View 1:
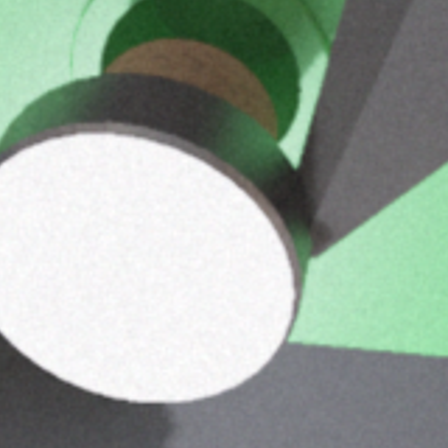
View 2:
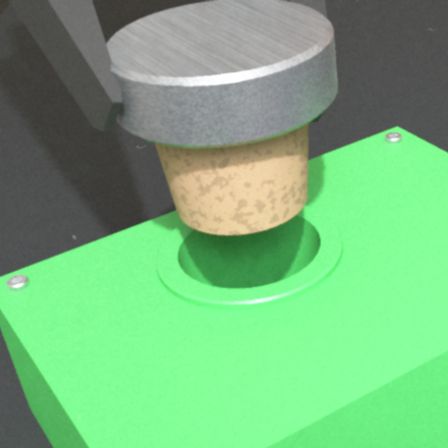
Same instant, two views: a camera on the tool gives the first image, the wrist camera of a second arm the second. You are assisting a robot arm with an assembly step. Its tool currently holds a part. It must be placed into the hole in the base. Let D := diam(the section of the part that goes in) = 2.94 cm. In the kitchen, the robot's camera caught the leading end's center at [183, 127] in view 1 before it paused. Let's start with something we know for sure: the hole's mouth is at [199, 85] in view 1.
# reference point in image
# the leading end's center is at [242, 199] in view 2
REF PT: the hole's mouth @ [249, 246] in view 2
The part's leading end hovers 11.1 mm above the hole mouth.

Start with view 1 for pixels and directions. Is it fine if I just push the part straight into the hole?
Yes. It's lined up and straight, so guide it straight in.
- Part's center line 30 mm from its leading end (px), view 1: [133, 261]
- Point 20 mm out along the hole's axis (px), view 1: [170, 162]
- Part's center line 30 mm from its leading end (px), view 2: [220, 54]
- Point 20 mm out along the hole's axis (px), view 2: [236, 160]
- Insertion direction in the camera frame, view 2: [0.07, 0.82, 0.57]
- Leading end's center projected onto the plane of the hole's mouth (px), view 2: [249, 246]
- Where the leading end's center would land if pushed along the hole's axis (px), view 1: [199, 85]
